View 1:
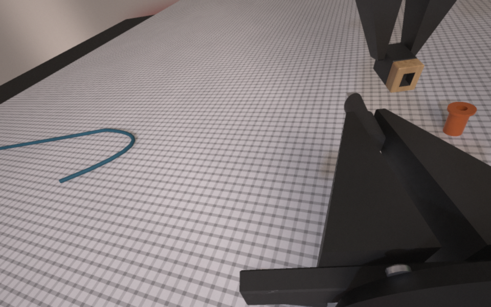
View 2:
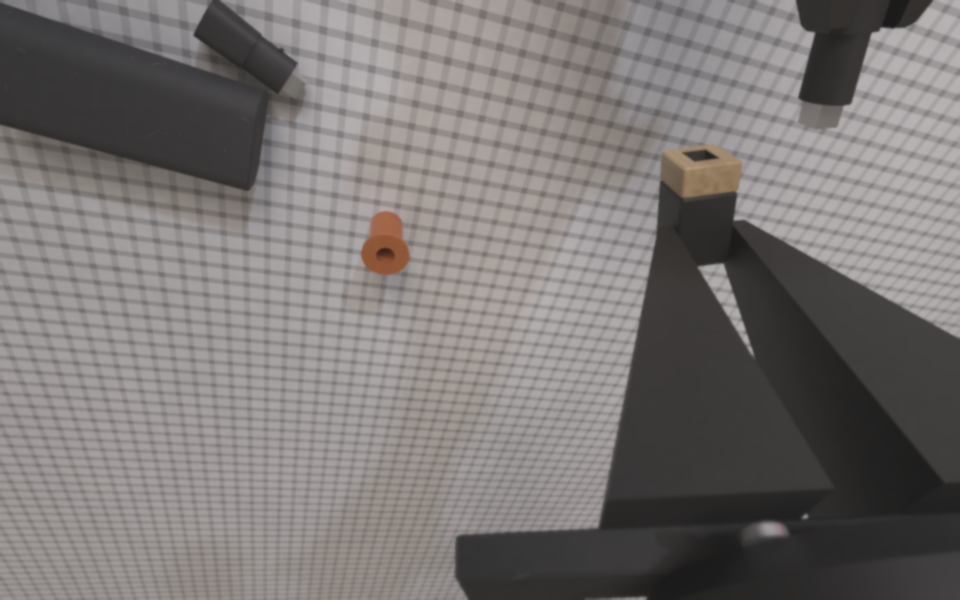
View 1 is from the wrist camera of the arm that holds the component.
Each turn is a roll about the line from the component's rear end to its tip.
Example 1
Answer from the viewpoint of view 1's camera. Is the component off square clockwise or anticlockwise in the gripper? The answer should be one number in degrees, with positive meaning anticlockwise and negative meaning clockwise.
0

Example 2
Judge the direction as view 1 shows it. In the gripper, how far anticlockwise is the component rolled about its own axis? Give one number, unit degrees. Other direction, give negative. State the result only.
0
